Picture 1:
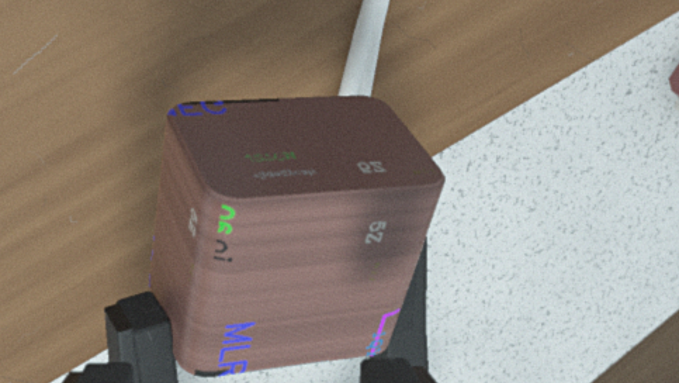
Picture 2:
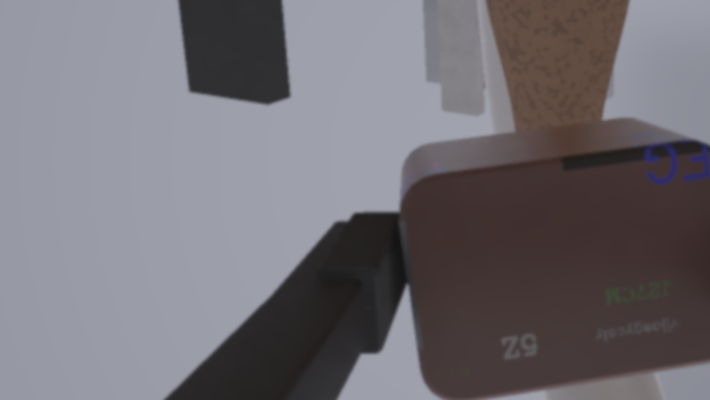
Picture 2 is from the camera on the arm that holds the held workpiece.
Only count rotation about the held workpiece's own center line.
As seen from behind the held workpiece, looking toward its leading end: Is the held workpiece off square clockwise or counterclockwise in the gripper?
counterclockwise
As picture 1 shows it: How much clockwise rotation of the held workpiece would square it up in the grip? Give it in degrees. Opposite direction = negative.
-6
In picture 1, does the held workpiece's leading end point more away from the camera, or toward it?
toward
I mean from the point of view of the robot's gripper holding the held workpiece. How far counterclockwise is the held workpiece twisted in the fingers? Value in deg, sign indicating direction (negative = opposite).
6
